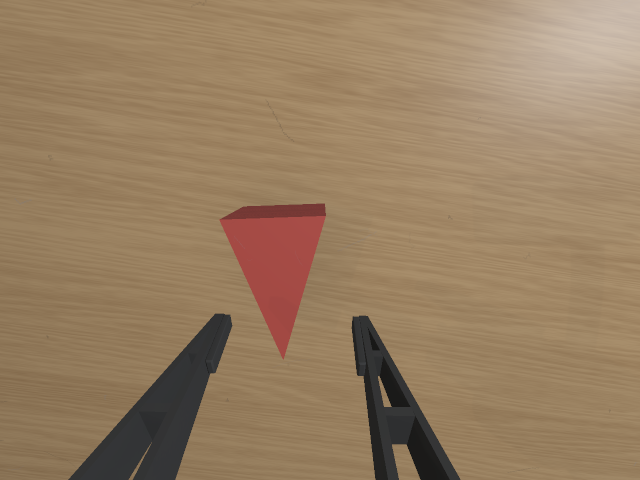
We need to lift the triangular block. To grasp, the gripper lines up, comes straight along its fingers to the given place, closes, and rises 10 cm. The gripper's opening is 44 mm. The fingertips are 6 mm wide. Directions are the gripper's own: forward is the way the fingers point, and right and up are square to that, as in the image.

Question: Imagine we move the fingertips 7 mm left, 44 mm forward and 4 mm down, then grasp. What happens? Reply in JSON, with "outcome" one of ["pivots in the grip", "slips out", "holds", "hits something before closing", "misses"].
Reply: {"outcome": "holds"}

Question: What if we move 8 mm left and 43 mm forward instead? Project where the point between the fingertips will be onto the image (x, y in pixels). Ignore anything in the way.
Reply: [284, 256]

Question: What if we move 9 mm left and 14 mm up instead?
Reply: [264, 290]

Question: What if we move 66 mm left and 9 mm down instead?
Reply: [118, 335]
